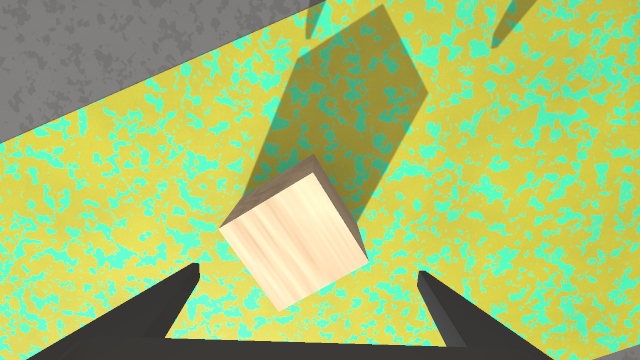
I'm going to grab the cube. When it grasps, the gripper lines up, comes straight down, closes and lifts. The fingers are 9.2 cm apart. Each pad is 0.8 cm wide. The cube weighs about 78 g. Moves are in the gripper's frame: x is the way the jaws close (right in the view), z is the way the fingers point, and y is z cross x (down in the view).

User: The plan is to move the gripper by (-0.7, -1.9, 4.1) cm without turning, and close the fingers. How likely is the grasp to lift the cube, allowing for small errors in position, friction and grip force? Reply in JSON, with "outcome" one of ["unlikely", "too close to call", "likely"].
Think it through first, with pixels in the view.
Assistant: Open fingertips: (210, 198) and (385, 205)
Their height above the table: 2.6 cm
Way in: clear.
The fingers overlap it by 2.5 cm from their tips.
They meet a corner or a slope.
That's too steep for friction to hold.
Answer: {"outcome": "unlikely"}

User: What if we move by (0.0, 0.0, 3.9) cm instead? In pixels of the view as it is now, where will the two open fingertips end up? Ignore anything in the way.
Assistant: (224, 234) and (396, 240)

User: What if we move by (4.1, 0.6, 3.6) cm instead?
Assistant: (301, 248) and (473, 255)

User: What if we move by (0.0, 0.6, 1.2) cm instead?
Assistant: (209, 268) and (408, 275)

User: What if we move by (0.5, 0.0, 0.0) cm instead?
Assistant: (211, 271) and (429, 278)

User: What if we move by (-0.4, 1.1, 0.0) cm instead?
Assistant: (192, 293) and (406, 300)

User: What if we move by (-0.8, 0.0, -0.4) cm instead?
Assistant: (176, 275) and (401, 283)

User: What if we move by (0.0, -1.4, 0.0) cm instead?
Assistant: (197, 240) and (421, 248)
